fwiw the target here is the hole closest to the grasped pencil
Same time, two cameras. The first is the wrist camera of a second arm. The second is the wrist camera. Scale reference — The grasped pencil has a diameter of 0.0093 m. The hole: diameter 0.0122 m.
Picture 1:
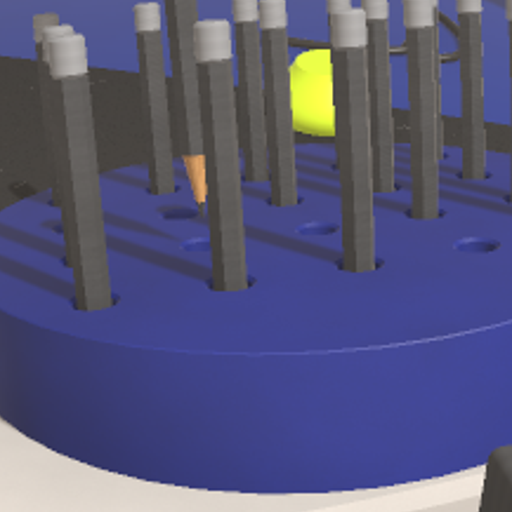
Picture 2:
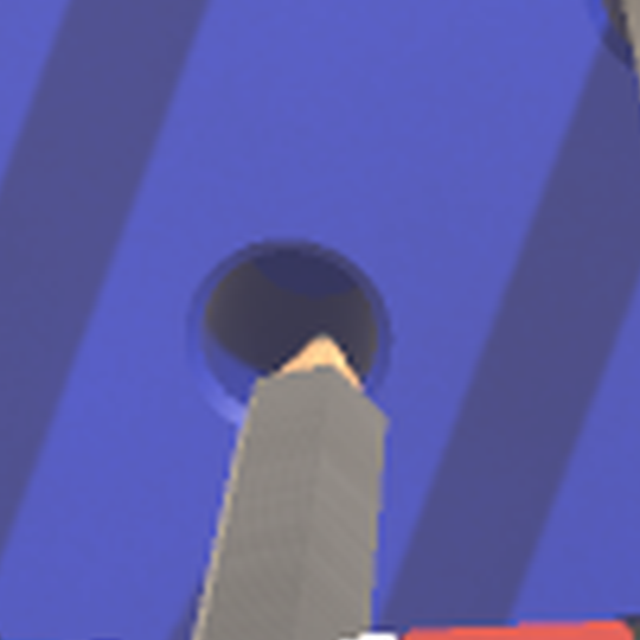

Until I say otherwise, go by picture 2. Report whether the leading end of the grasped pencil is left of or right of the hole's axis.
right
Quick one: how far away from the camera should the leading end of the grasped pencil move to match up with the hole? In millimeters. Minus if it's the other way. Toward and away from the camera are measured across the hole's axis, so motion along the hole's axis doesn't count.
3
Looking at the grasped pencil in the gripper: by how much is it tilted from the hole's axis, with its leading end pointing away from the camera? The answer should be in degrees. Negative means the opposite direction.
-1
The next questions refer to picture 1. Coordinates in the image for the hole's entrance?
x=202, y=244
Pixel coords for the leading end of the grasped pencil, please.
x=202, y=217
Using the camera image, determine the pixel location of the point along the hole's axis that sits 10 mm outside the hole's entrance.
x=200, y=213
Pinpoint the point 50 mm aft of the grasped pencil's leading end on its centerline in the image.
x=185, y=51
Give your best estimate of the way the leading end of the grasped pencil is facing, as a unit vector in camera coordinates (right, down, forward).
[0.11, 0.97, 0.23]
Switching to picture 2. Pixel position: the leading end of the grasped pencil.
x=325, y=340
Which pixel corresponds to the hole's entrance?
x=288, y=340
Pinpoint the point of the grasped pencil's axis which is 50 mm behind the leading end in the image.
x=283, y=613
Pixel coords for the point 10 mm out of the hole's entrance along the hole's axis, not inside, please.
x=278, y=380
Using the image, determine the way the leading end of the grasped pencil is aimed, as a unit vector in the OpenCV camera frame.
[-0.04, -0.33, 0.94]
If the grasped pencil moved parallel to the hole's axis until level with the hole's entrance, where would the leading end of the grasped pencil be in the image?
x=332, y=303
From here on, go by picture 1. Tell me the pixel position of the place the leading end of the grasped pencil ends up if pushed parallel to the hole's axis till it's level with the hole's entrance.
x=204, y=248
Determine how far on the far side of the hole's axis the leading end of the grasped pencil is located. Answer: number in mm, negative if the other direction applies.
-4
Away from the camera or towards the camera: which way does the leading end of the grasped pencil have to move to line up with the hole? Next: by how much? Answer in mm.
away, 4 mm
